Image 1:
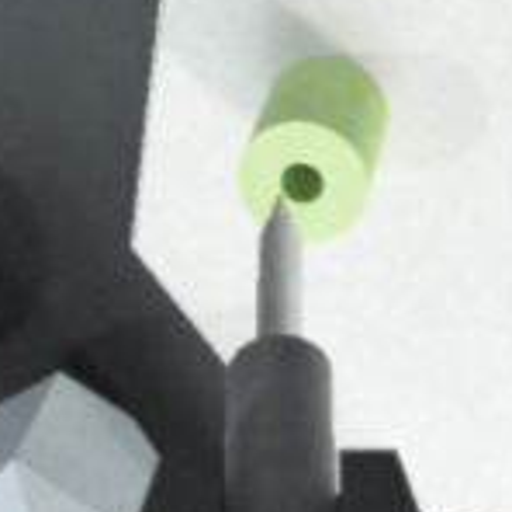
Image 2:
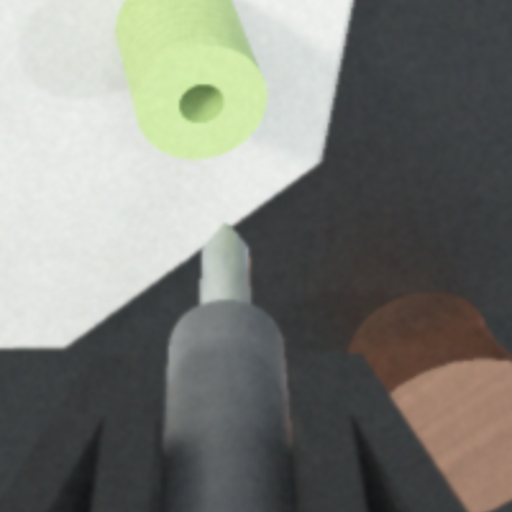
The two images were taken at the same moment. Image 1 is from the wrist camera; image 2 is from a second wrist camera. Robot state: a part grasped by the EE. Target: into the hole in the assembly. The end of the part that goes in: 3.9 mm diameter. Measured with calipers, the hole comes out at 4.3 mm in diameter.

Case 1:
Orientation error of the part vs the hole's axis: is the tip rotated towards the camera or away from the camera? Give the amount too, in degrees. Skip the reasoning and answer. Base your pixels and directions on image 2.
13.7° away

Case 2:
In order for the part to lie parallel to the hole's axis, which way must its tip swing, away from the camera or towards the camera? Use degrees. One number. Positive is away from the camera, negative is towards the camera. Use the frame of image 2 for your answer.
-13.7

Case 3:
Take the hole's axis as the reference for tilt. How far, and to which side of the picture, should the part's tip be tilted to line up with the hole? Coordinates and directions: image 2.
6.8° to the left

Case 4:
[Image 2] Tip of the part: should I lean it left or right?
Left.

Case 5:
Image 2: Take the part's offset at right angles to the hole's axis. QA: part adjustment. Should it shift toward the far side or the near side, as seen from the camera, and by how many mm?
Near side, 4.8 mm
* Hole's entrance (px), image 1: (302,183)
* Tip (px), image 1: (280,197)
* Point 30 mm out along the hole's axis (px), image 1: (240,352)
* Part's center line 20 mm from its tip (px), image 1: (280,357)
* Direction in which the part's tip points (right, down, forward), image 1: [0.00, -0.74, 0.68]
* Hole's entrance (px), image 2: (201,103)
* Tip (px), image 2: (225,225)
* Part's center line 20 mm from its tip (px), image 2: (226,338)
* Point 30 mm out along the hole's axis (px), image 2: (268,309)
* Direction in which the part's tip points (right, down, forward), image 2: [0.02, -0.36, 0.93]
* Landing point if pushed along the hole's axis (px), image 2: (201,148)
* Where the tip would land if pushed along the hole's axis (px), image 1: (303,134)
